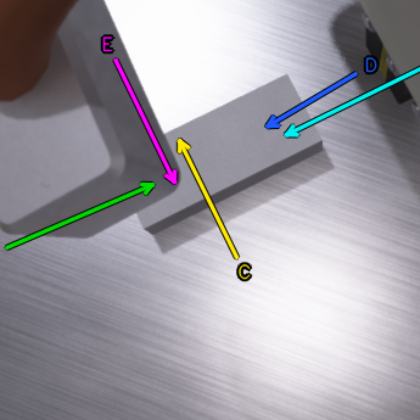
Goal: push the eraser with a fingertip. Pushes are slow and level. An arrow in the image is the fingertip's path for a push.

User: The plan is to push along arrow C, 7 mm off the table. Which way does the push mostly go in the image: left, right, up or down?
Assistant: up

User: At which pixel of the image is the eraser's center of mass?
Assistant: (219, 154)

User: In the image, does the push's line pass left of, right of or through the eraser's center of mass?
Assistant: Left of it

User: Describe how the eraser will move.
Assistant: It slides, and turns clockwise by about 50° (seen from above).
